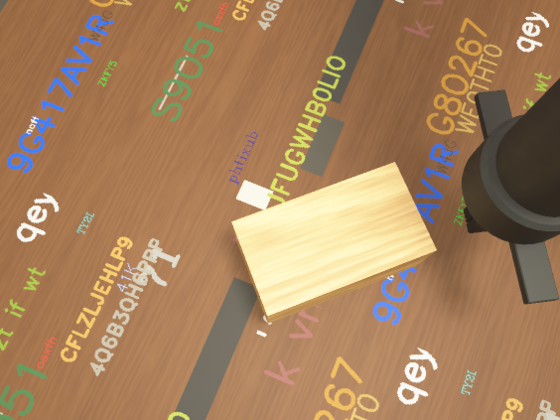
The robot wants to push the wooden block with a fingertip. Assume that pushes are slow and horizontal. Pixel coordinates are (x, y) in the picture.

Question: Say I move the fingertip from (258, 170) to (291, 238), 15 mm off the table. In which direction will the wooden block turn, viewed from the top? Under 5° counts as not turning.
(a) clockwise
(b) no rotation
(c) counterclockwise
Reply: c
